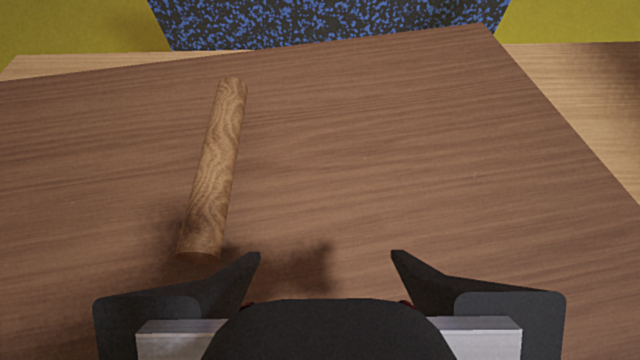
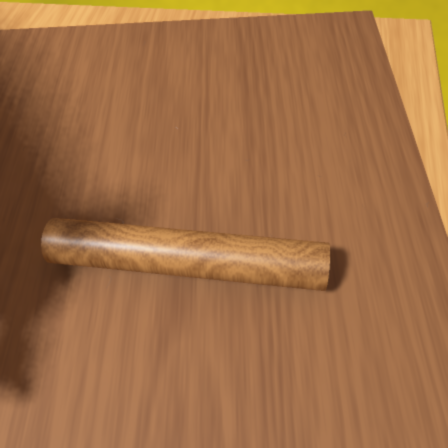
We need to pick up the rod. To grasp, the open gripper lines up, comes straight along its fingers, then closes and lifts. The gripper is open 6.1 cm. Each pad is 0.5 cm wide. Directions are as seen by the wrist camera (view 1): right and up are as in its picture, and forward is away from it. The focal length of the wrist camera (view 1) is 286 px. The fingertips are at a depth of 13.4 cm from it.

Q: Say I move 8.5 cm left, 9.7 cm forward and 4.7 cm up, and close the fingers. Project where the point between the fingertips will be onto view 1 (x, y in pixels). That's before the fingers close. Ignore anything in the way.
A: [218, 165]

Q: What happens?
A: It's held firmly, and lifts cleanly.

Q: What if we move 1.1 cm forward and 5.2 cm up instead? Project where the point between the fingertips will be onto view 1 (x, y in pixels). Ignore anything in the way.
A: [325, 146]

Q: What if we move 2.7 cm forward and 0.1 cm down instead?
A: [324, 243]

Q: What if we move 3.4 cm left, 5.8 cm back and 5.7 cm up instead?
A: [200, 98]

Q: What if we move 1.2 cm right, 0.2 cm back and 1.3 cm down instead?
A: [352, 284]

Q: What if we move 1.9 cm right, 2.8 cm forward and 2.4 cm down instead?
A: [358, 284]
